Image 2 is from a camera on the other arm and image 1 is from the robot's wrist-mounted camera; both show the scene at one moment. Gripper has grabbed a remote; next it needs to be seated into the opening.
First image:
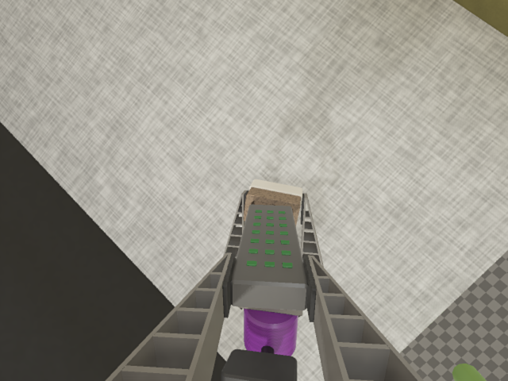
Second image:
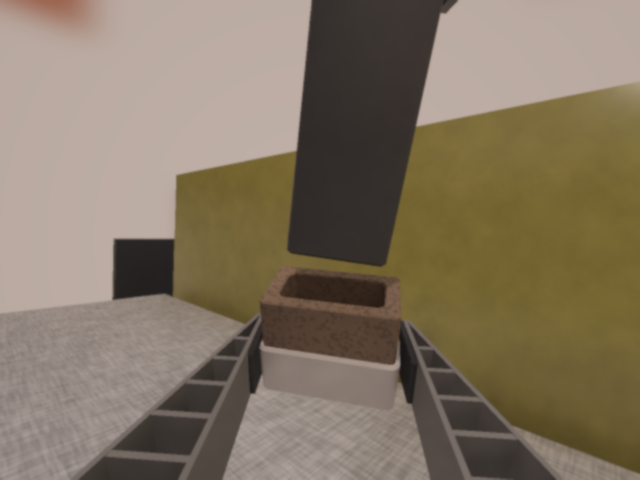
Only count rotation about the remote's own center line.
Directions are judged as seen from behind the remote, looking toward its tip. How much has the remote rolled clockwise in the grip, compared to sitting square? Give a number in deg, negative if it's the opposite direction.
1
